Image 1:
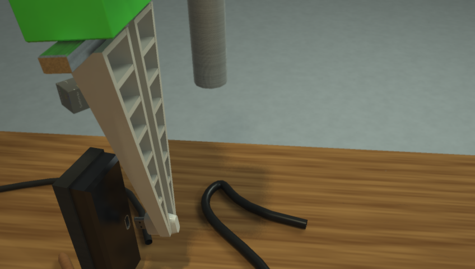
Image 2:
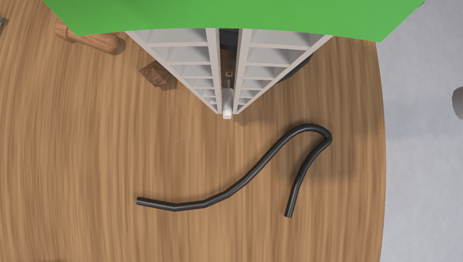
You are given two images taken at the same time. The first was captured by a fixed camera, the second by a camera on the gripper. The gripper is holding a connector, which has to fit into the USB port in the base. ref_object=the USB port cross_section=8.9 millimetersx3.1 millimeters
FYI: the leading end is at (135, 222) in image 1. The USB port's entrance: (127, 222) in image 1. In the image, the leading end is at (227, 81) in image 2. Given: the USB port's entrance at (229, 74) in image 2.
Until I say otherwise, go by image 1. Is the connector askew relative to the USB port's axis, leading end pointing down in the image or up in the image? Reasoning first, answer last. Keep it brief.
Leading end at (135, 222)
20 mm back along its center line: (169, 223)
If it were straight, that would be at (168, 229)
The difference has a component of 6.0 px up in the image
At about 1.87 px/mm, that's 6.0 / 1.87 = 3.2 mm
Its back end leans asin(3.2 / 20) = 9° that way, so its leading end points down in the image
Answer: Down

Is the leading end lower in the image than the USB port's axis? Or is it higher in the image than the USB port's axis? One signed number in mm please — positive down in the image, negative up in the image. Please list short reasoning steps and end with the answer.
Leading end at (135, 222), USB port at (127, 222)
Gap along the axis ≈ 5.3 mm
Pushed straight in, it lands at (127, 221)
Its miss has a component of 1.2 px up in the image
Scale that way ≈ 1.83 px/mm
Offset = 1.2 / 1.83 = 0.7 mm
Answer: -0.7
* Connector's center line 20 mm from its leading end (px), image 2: (227, 110)
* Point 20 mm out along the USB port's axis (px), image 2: (223, 103)
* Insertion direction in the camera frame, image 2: [0.16, -0.98, 0.10]
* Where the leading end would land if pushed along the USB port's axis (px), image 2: (229, 74)

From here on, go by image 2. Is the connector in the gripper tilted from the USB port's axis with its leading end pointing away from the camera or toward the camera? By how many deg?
Away, 5°

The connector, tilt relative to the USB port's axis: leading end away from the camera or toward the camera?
Away
